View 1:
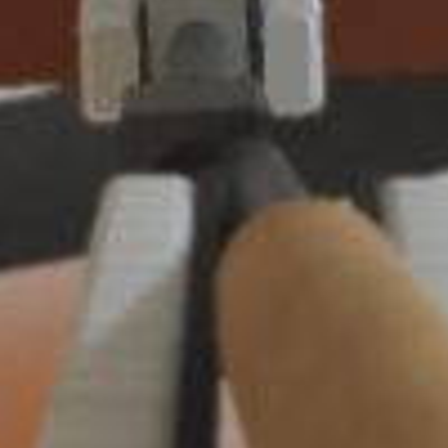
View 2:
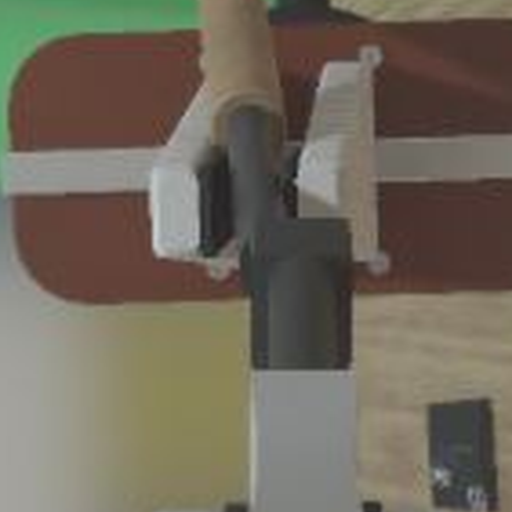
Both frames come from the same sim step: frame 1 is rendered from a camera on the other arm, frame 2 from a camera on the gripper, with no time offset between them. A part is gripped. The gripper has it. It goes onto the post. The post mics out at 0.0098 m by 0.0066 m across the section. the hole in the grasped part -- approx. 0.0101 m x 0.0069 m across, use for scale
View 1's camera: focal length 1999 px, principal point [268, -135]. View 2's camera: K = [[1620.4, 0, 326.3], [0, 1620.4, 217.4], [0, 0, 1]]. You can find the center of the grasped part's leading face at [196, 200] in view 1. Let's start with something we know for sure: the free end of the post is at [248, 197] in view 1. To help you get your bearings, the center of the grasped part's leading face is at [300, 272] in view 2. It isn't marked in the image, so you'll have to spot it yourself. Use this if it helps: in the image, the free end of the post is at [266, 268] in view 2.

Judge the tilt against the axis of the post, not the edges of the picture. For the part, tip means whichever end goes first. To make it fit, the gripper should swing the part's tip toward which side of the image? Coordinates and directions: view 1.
Right
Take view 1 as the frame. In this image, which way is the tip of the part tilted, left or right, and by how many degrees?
Left, 4 degrees
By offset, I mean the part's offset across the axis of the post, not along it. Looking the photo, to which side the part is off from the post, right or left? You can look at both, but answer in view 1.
Left
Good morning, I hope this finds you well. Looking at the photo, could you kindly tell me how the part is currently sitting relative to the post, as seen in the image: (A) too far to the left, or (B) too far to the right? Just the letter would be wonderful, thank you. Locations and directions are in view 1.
A
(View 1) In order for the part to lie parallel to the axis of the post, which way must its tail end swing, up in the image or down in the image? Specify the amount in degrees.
down, 5°
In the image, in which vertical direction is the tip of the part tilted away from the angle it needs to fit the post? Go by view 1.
Down
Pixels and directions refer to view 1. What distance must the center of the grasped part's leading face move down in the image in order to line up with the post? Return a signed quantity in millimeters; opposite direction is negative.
-0.4
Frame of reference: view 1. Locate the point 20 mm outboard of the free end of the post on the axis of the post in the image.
[229, 158]
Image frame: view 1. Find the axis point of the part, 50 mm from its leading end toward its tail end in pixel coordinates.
[200, 74]
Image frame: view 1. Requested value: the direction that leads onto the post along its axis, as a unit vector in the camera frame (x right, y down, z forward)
[0.10, 0.01, -0.99]
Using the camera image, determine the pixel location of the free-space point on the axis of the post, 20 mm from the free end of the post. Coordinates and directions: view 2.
[277, 353]
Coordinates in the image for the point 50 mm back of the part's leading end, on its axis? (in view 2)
[303, 485]
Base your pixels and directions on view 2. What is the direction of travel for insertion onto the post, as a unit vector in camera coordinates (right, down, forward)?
[-0.10, -0.46, 0.88]
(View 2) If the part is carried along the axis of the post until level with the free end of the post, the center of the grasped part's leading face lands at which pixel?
[300, 268]
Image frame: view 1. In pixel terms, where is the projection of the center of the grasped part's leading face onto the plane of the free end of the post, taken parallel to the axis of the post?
[197, 203]
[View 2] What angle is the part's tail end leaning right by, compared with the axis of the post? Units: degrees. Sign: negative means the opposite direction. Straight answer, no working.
-4
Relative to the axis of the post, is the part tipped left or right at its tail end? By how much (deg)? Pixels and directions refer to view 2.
left, 4°
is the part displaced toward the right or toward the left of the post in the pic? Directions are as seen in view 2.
toward the right
